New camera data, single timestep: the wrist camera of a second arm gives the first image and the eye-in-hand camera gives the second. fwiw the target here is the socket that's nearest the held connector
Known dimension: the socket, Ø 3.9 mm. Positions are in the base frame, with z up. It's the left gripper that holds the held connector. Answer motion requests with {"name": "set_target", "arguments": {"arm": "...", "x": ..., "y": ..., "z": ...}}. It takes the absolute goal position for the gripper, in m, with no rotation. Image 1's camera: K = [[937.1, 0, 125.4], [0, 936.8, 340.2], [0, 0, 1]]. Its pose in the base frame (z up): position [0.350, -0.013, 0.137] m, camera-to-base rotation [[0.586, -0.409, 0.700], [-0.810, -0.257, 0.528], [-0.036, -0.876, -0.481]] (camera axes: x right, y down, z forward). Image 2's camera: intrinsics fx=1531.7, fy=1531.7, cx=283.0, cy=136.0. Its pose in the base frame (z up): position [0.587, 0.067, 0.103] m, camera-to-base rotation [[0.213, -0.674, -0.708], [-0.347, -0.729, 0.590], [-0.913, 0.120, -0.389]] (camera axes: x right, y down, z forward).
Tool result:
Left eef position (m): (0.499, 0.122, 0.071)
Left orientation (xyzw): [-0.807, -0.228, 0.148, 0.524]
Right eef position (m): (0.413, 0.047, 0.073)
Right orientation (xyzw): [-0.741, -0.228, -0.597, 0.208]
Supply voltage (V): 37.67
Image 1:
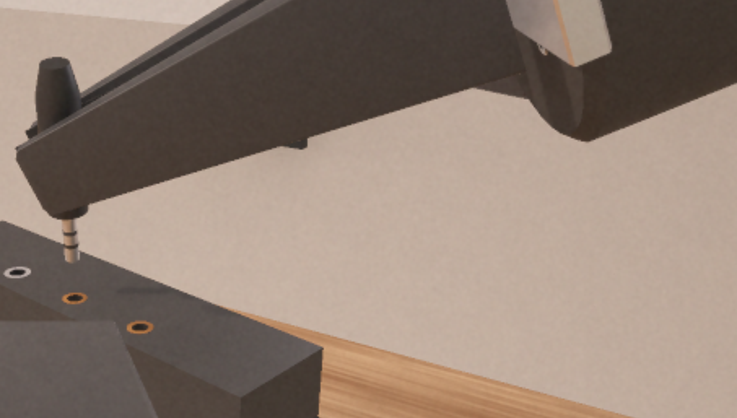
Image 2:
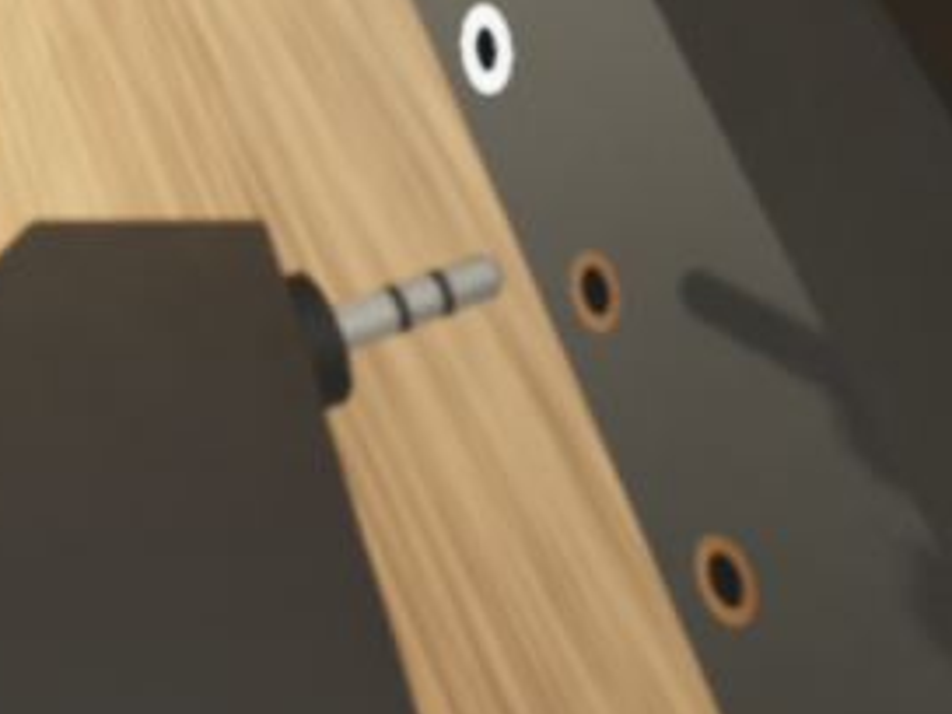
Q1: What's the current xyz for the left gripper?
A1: (0.499, 0.122, 0.071)
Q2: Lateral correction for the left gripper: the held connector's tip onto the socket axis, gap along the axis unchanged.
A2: {"name": "set_target", "arguments": {"arm": "left", "x": 0.497, "y": 0.120, "z": 0.071}}
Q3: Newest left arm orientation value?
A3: [-0.807, -0.228, 0.148, 0.524]
